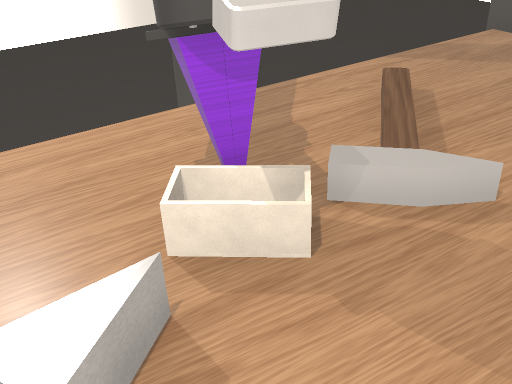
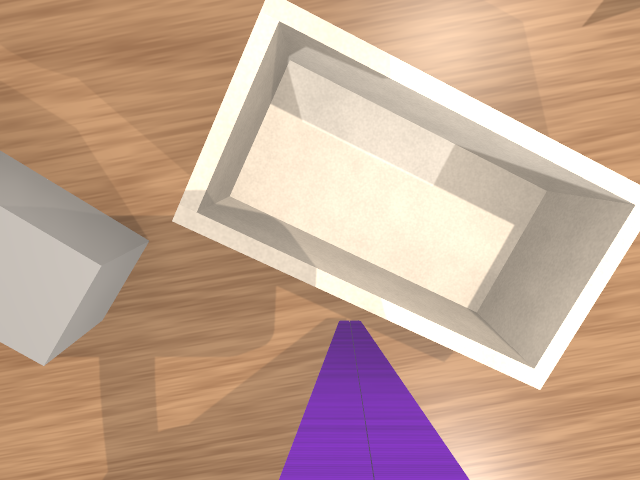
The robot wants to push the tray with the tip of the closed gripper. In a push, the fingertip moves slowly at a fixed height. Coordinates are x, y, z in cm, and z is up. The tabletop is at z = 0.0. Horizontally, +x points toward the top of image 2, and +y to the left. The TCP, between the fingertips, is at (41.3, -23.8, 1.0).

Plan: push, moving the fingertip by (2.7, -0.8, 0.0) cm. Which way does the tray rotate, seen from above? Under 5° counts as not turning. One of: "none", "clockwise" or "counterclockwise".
none
